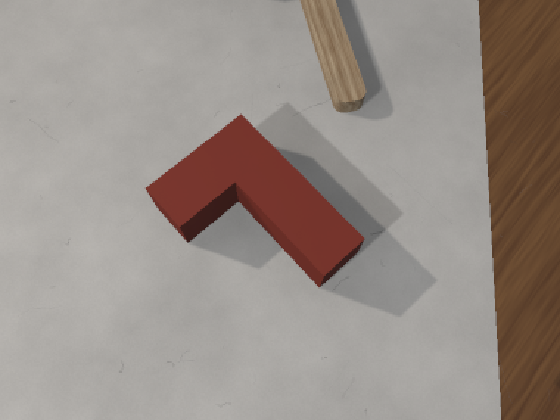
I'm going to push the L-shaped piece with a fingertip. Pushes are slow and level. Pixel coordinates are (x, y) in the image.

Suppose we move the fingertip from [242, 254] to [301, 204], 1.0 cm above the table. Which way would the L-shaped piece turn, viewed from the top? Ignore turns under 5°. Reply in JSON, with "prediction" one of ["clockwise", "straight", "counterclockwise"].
{"prediction": "counterclockwise"}
